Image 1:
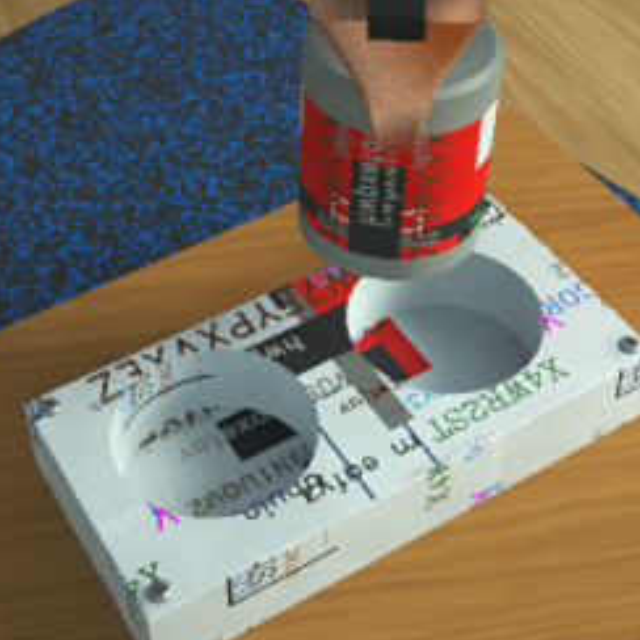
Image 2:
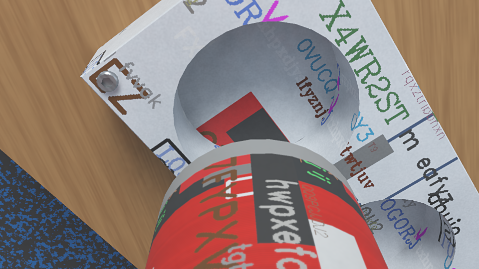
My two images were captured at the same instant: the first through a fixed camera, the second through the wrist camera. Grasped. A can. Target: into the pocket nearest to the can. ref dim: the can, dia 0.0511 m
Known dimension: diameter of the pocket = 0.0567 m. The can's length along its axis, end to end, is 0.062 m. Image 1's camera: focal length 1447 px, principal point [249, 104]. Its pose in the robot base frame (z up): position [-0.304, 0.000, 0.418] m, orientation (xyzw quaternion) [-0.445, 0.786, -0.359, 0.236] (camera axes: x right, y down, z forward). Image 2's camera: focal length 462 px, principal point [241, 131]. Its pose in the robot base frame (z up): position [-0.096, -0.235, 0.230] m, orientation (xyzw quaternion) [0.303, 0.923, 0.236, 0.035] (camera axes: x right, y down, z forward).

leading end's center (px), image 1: [388, 222]
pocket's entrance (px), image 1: [445, 316]
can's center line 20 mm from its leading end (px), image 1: [392, 166]
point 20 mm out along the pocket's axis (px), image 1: [447, 268]
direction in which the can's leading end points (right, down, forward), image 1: [-0.01, 0.81, 0.59]
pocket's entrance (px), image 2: [267, 114]
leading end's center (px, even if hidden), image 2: [258, 224]
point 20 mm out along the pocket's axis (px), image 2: [277, 146]
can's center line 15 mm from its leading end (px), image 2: [262, 263]
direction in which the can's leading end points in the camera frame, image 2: [-0.02, -0.41, 0.91]
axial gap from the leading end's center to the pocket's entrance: 31.2 mm
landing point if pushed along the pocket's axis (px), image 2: [247, 162]
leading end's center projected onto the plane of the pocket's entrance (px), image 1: [387, 299]
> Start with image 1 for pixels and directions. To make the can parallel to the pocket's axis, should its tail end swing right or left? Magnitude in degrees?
left, 3°
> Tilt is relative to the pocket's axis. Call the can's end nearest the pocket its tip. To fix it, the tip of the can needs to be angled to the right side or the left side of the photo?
It needs to be angled to the right side.
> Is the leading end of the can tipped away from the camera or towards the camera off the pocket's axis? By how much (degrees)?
towards, 3°
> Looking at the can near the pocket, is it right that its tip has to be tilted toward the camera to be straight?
No
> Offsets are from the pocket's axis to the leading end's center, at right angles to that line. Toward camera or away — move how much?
5.7 mm toward the camera.
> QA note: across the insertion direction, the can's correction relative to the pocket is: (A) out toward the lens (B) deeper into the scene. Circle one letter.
A
